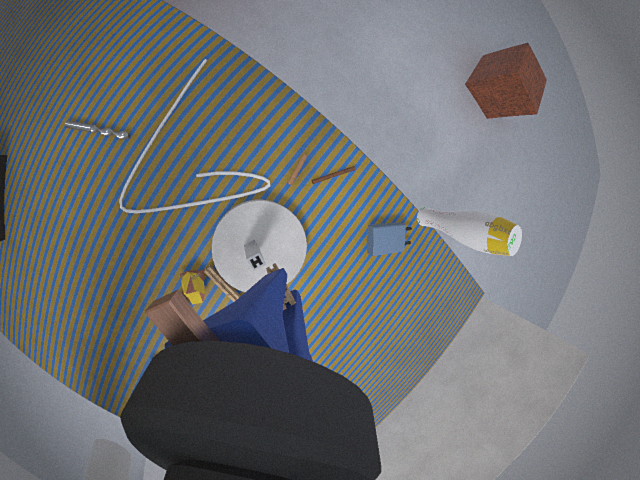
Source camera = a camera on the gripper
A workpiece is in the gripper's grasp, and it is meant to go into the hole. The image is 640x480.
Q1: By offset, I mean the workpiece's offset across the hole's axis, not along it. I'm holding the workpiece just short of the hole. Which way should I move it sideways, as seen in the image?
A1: Left.

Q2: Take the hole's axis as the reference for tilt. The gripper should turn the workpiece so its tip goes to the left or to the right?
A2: So the tip goes to the left.

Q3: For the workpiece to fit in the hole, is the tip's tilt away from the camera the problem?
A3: Yes

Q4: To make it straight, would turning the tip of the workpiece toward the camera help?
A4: Yes

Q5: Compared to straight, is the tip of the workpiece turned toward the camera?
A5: No
